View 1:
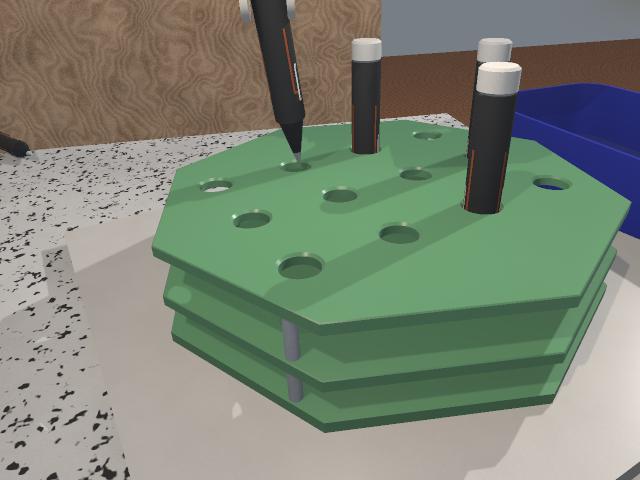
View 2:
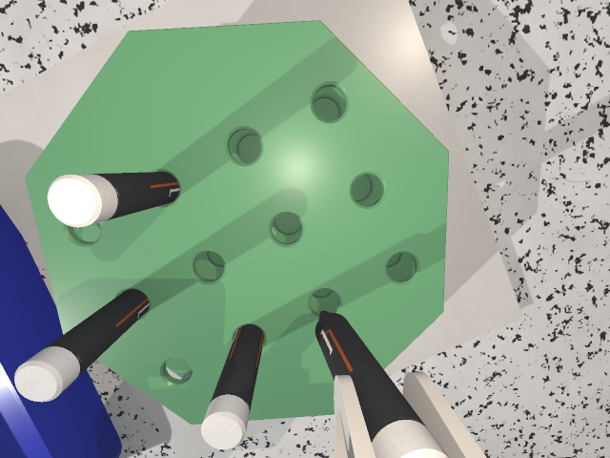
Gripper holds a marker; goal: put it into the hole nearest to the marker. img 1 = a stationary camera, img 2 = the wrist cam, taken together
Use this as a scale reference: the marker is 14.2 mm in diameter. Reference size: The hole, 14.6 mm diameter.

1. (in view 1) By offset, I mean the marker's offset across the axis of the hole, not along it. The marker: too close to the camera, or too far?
Too far
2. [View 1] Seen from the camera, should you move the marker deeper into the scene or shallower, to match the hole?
Shallower
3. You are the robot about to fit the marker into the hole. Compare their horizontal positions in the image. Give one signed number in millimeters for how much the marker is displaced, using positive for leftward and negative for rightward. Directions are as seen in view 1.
-2 mm
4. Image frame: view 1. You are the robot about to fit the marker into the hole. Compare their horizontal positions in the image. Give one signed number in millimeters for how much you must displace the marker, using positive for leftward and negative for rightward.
+2 mm
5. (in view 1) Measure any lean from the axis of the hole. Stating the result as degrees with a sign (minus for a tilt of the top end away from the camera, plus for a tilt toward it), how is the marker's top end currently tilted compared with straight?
+7.5°
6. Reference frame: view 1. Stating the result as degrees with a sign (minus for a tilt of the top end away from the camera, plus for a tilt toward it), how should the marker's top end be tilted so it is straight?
-7.5°
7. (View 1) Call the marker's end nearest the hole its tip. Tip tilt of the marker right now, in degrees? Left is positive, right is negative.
-6.5°
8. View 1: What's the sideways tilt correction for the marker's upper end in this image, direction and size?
Right, 6.5°
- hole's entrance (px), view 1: (295, 165)
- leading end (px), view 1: (298, 161)
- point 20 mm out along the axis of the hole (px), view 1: (293, 125)
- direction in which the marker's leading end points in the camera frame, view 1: [0.14, 0.79, 0.60]
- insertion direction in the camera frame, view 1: [0.04, 0.87, 0.49]
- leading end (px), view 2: (321, 310)
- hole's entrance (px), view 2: (324, 304)
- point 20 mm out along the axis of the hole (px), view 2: (328, 326)
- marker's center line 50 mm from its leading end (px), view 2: (351, 364)
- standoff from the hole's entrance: 1 mm
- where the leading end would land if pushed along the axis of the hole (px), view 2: (321, 309)
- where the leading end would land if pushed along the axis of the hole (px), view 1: (298, 163)
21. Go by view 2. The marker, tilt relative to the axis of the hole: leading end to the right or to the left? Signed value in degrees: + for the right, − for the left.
-7.7
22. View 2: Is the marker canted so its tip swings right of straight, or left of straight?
Left
